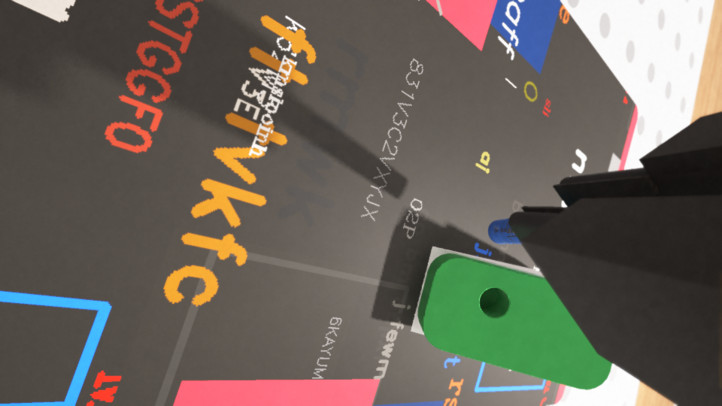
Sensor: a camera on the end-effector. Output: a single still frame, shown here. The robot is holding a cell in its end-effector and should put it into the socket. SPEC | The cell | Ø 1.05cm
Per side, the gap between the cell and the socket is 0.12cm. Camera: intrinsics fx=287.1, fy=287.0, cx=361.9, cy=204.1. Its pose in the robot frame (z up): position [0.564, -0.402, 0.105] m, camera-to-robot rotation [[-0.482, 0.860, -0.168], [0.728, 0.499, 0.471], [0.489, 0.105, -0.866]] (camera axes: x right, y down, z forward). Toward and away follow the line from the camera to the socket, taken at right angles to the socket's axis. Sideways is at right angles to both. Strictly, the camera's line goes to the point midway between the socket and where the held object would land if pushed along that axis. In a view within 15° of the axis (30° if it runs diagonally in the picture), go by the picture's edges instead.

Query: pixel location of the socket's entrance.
[494, 302]

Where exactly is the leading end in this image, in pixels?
[498, 231]

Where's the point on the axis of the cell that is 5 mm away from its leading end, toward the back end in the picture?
[505, 231]

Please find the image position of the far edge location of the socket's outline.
[508, 308]

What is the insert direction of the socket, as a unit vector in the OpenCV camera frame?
[0.04, 0.04, 1.00]

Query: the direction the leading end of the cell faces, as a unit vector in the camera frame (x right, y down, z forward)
[-0.10, 0.14, 0.99]

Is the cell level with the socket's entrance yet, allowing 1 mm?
Yes

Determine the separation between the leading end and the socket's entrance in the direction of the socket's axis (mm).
0.9

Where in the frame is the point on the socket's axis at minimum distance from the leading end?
[495, 303]

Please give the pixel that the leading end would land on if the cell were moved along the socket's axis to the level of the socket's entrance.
[497, 231]

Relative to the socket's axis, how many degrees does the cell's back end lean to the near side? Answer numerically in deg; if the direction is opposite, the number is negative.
-5

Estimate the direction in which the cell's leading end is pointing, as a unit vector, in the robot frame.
[0.00, 0.46, -0.89]

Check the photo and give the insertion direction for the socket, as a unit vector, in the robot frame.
[-0.15, 0.52, -0.84]

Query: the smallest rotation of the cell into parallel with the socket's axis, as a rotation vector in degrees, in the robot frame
[4, 8, 4]

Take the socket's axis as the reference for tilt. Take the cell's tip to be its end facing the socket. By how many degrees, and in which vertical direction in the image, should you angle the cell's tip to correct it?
8° up

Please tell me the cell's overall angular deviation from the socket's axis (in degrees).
10
